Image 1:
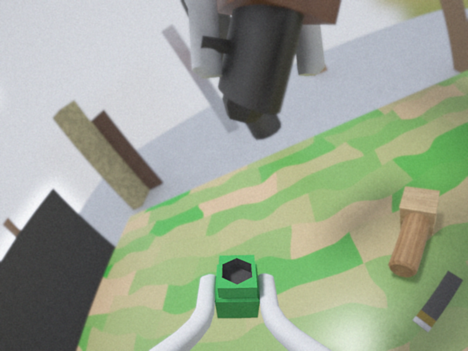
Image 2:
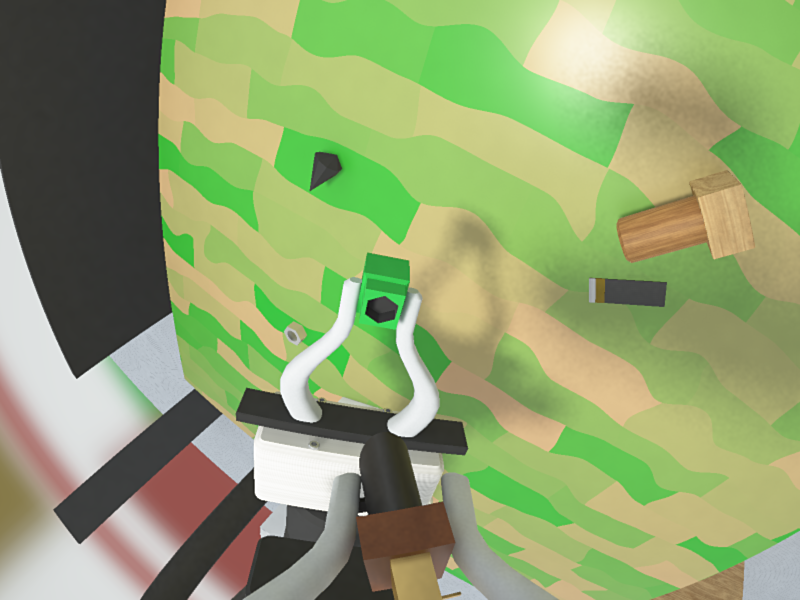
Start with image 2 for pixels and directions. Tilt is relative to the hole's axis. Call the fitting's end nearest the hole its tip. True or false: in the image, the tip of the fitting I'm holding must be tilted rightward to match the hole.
True

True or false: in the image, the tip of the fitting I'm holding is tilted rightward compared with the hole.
False

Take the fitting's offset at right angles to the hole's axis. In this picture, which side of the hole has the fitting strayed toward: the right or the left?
It has strayed toward the right.

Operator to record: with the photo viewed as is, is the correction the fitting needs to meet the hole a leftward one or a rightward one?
Leftward

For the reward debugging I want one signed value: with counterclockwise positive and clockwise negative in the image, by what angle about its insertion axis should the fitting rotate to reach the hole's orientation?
-13°

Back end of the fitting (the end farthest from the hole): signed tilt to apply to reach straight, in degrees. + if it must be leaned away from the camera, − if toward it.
-2°
